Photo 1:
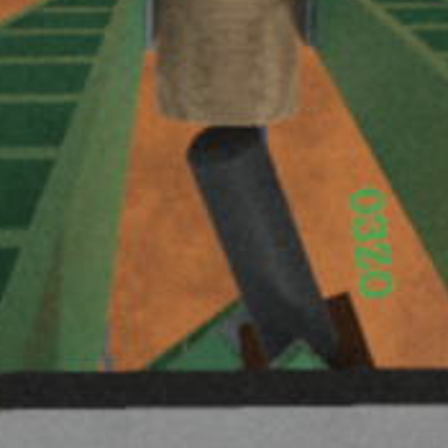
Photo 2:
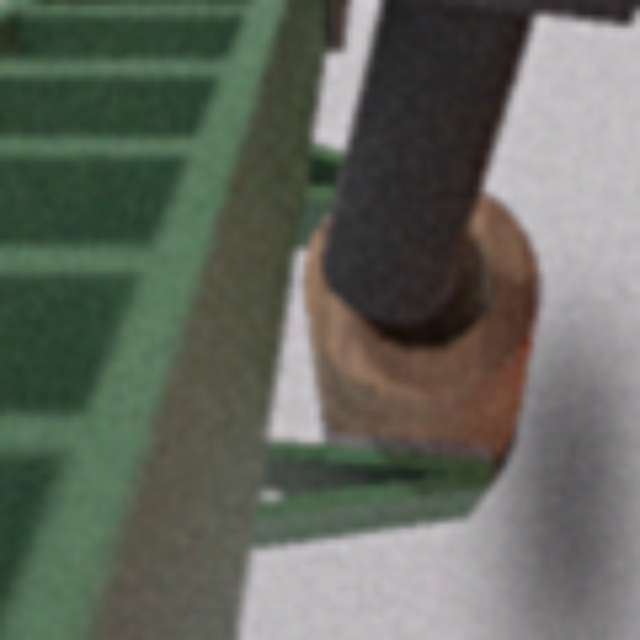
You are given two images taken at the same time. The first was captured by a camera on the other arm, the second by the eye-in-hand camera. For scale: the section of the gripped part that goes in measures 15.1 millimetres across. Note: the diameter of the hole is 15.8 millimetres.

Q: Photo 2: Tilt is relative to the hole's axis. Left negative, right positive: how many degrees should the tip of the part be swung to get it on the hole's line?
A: 11°
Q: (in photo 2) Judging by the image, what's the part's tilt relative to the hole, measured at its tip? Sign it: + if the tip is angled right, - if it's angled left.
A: -11°
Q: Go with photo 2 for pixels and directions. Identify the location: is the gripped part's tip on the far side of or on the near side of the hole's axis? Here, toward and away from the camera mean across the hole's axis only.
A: Near side
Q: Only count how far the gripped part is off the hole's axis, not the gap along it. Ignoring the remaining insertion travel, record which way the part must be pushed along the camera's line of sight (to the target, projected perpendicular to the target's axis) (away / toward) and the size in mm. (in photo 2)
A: Away, 1.4 mm
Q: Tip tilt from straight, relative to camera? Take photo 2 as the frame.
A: 19° toward the camera.
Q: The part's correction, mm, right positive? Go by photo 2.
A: 4.2 mm
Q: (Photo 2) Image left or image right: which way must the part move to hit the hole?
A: Image right
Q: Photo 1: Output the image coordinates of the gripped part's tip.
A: [220, 135]
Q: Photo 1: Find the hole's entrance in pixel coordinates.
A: [226, 109]
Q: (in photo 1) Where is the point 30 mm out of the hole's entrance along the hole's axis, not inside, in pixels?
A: [228, 264]
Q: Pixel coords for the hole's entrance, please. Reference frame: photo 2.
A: [421, 280]
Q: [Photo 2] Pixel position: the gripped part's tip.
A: [384, 278]
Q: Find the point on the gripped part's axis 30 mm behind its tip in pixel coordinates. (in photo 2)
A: [438, 77]
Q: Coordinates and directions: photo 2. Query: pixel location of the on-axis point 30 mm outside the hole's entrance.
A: [423, 160]
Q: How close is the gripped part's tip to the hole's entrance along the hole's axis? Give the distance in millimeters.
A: 3.9 mm
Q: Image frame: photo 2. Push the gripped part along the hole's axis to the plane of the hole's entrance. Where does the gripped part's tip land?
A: [384, 291]
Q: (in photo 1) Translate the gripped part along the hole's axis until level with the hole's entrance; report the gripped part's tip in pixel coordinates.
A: [219, 114]
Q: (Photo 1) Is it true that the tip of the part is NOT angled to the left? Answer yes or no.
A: no
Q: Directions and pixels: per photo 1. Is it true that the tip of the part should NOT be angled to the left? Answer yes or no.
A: yes
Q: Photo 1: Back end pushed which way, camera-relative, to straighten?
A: Toward the camera.
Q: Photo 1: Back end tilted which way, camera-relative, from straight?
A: Away from the camera.
